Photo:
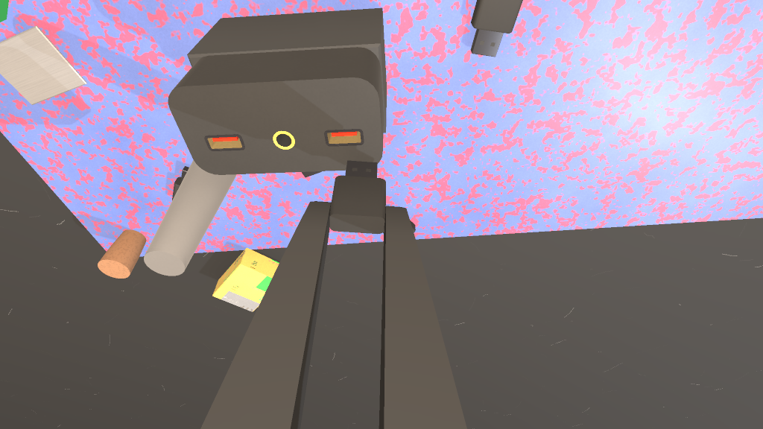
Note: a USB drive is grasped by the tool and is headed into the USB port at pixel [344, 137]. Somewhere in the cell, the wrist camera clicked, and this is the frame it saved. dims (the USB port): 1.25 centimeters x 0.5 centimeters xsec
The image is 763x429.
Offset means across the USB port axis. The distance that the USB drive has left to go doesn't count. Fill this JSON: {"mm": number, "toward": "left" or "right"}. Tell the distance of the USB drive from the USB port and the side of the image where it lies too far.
{"mm": 8.2, "toward": "right"}
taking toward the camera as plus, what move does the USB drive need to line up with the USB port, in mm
+10.8 mm
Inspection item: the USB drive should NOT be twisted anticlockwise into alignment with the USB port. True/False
False
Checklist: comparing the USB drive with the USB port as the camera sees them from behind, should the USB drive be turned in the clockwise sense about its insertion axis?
No
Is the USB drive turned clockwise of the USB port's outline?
Yes.
